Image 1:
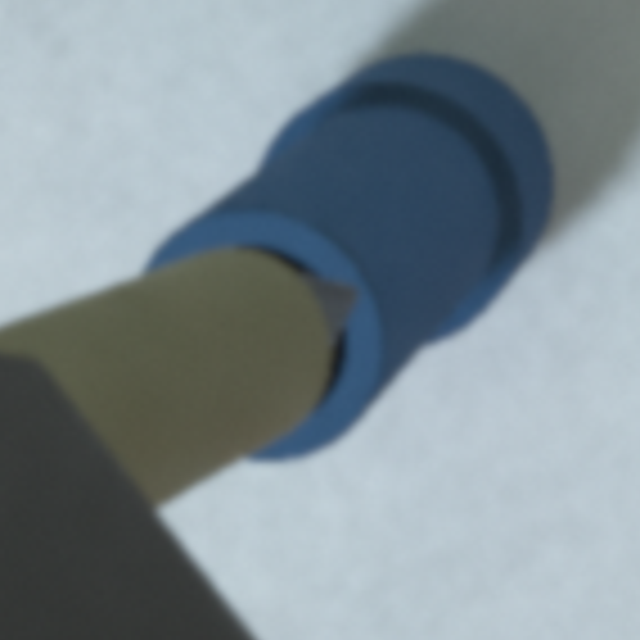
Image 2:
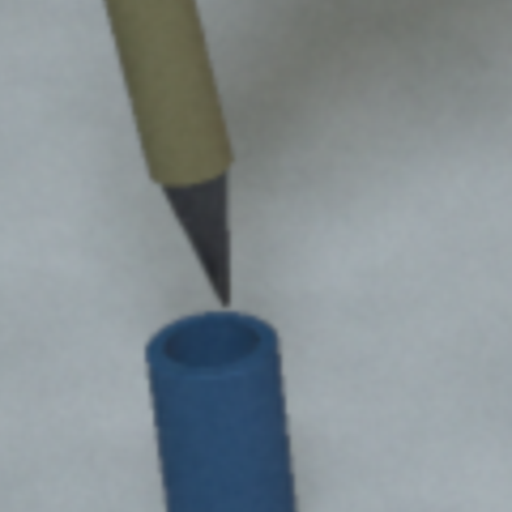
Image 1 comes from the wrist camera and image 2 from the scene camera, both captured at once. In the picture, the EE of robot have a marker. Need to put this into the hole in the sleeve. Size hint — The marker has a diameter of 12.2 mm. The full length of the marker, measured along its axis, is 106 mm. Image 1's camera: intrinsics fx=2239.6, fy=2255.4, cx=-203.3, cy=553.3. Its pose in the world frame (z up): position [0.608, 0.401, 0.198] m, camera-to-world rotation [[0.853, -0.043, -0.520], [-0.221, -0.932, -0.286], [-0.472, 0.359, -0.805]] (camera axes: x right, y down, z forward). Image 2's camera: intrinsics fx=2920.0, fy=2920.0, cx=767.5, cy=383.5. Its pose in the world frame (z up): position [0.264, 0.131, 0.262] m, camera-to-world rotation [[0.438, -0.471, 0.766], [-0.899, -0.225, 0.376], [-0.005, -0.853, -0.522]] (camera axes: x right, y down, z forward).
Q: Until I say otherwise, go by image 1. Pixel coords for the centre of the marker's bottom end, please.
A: [350, 293]
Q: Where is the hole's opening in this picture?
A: [253, 338]
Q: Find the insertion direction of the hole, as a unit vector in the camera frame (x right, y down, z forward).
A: [0.47, -0.36, 0.81]
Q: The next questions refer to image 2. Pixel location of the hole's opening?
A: [211, 343]
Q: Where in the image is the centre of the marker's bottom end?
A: [226, 304]
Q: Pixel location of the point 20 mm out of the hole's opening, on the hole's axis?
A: [196, 220]
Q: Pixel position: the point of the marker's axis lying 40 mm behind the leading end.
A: [163, 53]
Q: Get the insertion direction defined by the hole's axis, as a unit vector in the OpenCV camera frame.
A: [0.00, 0.85, 0.52]
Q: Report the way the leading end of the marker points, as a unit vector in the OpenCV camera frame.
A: [0.13, 0.86, 0.49]
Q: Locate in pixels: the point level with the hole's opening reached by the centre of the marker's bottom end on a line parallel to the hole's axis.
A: [227, 314]
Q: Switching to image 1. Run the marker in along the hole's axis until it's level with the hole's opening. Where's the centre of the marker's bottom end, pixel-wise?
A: [356, 287]
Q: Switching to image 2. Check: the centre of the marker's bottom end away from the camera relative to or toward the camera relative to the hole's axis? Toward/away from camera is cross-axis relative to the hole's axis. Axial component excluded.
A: away
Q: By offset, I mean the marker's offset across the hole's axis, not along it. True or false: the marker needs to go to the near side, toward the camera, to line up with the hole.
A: True
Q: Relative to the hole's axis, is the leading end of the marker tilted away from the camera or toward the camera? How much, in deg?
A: toward, 3.2°
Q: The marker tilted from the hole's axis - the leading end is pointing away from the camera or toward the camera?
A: toward
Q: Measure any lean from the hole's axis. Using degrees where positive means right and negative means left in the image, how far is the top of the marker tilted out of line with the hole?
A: -6.5°
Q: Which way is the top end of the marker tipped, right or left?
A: It's tipped left.
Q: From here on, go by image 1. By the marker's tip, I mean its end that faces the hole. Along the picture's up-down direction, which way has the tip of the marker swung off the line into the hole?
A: Downward
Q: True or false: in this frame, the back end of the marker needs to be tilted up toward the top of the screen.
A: False
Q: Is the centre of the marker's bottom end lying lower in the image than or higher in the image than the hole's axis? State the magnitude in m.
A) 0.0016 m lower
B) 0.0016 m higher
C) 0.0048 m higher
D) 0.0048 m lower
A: C
